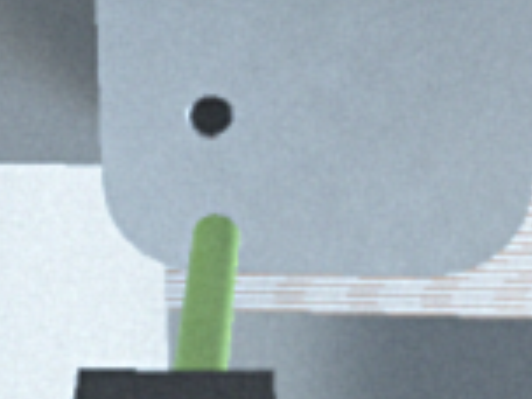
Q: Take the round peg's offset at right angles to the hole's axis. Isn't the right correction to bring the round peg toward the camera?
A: No
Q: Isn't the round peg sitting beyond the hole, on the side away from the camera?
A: No
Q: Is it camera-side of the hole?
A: Yes.
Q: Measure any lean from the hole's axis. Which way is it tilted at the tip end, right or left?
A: right
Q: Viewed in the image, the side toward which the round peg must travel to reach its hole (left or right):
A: Left
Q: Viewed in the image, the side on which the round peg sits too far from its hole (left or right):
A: Right
